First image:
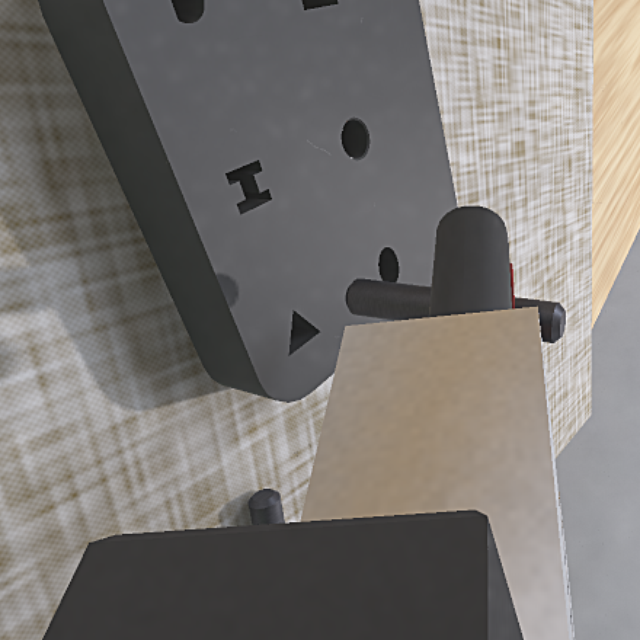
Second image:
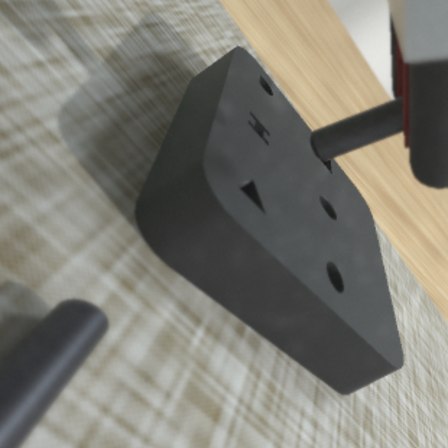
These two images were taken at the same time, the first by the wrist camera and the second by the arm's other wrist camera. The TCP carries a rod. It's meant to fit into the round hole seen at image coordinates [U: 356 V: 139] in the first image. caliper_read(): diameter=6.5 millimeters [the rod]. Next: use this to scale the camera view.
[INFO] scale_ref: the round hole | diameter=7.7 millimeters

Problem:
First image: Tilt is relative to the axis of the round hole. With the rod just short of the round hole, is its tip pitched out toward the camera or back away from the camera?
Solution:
Out toward the camera
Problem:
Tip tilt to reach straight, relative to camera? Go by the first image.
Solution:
11° away from the camera.
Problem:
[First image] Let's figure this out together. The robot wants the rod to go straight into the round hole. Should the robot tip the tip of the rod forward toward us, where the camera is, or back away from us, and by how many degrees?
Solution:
Back away from us, 11 degrees.
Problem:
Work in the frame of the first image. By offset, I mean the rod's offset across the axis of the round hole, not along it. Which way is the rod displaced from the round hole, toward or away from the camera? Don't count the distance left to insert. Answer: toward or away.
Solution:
toward
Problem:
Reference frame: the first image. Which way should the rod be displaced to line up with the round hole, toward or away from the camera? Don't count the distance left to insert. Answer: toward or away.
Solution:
away
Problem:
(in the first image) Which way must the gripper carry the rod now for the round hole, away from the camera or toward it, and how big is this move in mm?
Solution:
Away from the camera, 14.5 mm.
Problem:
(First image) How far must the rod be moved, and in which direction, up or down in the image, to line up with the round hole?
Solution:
29.2 mm up
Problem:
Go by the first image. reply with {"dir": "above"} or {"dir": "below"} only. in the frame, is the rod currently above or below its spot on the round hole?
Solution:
{"dir": "below"}
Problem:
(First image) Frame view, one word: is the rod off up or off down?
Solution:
down
